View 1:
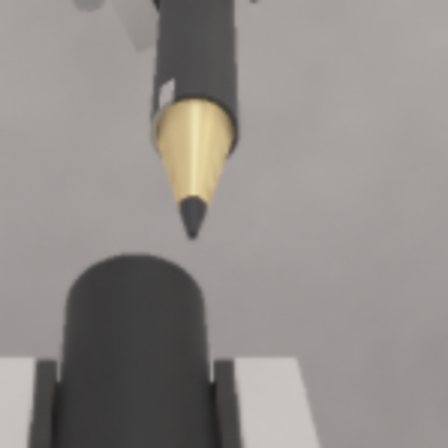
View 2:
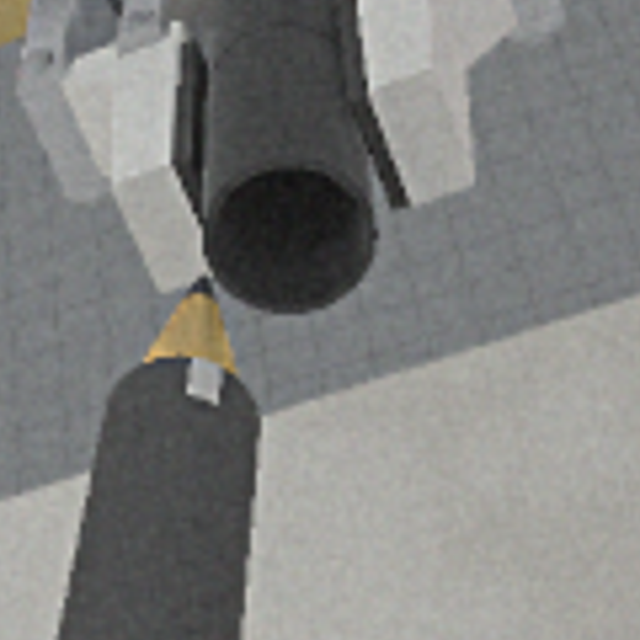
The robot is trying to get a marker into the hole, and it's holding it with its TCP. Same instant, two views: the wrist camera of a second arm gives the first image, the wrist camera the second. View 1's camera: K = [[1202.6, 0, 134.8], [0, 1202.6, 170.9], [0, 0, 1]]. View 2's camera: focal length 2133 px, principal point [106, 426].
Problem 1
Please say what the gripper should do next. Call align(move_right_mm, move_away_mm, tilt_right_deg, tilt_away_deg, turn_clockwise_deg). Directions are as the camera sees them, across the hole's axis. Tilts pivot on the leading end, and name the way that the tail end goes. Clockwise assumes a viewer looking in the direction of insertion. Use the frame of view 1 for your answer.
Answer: align(-8.5, 4.0, -3, 1, 0)
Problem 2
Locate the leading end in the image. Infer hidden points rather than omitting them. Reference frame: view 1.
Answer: [192, 235]
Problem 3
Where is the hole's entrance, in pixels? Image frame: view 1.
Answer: [135, 310]
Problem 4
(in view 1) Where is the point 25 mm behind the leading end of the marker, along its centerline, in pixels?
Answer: [194, 146]
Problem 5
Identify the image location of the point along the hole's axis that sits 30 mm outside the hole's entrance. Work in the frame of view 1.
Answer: [135, 194]
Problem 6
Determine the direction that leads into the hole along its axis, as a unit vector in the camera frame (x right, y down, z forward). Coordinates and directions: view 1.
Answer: [0.00, 0.53, -0.85]
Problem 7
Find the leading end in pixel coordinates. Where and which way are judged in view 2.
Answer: [203, 280]
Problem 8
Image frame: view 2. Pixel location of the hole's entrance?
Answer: [289, 237]
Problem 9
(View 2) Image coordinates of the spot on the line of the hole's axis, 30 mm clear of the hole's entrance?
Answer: [294, 372]
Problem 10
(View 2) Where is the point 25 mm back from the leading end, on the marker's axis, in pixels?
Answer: [185, 401]
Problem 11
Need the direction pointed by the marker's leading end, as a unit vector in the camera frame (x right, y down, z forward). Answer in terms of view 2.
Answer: [0.11, -0.53, 0.84]
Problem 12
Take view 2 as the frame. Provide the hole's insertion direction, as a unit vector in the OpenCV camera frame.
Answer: [0.05, -0.53, 0.85]
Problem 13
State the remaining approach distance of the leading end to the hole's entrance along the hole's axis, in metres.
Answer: 0.0121 m
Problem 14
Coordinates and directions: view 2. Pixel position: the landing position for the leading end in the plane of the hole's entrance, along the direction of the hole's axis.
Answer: [205, 230]
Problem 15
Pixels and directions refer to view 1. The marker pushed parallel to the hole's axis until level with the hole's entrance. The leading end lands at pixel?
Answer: [195, 285]
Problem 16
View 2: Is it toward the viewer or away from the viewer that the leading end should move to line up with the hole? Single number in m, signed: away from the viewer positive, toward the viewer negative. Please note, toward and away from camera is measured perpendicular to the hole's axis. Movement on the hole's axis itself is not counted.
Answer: 0.0011
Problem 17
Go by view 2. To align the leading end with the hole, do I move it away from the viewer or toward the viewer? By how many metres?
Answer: away, 0.0011 m
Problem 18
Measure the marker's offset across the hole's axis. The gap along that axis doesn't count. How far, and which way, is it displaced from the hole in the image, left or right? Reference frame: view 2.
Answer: 9.4 mm left
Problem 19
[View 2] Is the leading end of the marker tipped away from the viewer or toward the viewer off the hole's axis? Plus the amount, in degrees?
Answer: 0°
